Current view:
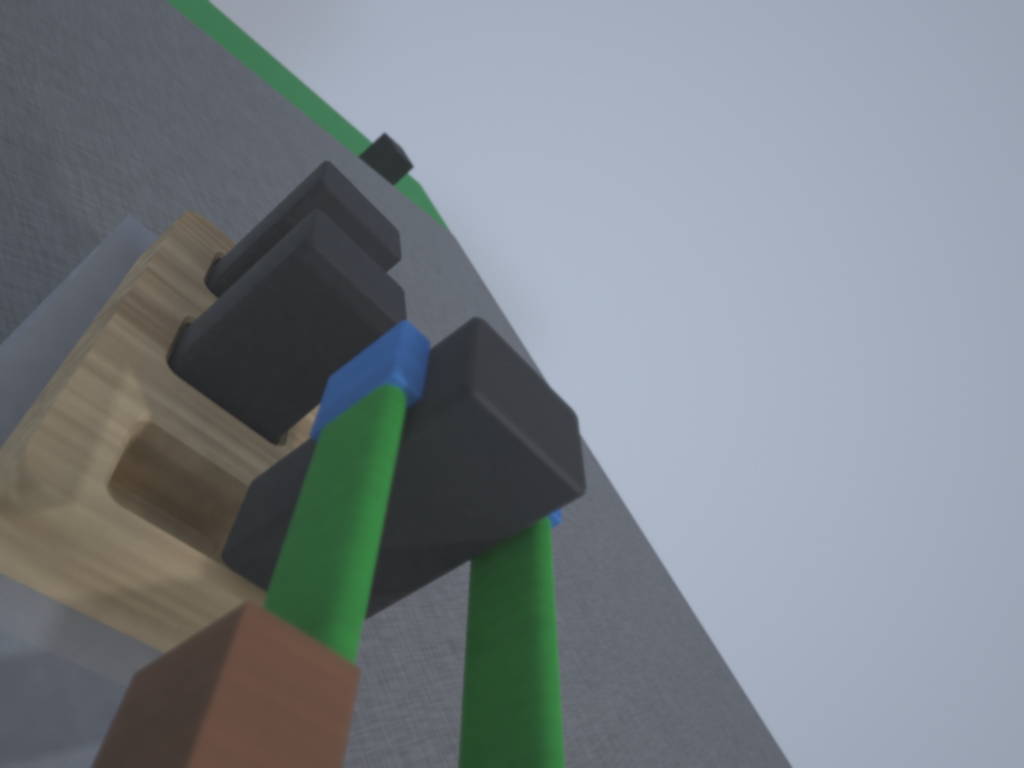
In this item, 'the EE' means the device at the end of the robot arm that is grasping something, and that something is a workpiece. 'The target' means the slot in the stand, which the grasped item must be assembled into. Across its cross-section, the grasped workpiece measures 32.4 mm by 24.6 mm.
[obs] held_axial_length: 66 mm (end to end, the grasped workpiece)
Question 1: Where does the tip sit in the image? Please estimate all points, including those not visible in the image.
(295, 557)
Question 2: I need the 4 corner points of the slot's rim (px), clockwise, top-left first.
(145, 411), (272, 496), (257, 580), (106, 491)
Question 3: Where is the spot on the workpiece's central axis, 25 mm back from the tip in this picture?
(375, 504)
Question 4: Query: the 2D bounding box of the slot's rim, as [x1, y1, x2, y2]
[106, 411, 272, 580]
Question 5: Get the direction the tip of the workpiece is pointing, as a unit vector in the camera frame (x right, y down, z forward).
[-0.77, 0.52, 0.37]
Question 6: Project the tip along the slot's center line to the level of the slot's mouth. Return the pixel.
(283, 566)
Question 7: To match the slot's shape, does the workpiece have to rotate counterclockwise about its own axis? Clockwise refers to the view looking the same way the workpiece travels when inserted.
Yes
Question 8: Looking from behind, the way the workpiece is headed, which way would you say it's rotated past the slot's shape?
Clockwise.
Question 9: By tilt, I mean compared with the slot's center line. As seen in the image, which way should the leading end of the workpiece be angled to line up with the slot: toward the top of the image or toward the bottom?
bottom
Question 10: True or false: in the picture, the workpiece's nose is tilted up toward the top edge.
True
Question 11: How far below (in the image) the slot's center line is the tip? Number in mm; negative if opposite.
+23.1
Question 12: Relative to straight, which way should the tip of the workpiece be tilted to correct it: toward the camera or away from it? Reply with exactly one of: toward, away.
toward
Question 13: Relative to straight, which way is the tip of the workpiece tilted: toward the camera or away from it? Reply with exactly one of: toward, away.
away
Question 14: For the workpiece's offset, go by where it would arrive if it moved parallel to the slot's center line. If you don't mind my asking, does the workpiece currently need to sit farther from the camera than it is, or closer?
closer
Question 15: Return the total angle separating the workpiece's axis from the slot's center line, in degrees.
10°
